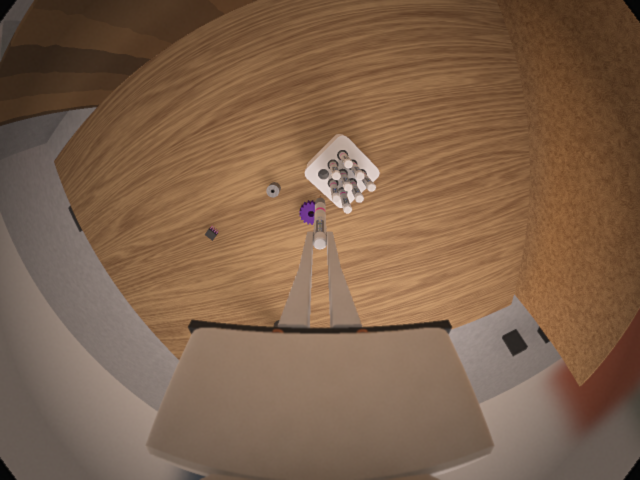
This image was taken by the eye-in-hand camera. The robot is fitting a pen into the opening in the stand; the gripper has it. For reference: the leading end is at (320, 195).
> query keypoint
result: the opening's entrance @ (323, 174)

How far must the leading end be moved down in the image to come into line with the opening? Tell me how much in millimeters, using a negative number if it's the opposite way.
-7.1

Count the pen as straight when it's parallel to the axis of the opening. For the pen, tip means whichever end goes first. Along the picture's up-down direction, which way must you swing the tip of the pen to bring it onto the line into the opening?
Downward

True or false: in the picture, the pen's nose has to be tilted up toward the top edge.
False

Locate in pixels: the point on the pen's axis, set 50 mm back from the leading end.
(320, 212)

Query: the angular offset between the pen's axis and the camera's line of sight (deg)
19°

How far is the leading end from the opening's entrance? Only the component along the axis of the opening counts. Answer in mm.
Can't tell exactly when looking along the axis: probably 66 to 103 mm. A look from the side would settle it.

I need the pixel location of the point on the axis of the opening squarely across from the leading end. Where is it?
(324, 190)

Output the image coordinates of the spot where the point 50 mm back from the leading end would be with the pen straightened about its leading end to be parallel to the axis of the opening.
(320, 211)

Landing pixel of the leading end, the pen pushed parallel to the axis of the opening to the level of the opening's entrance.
(320, 178)
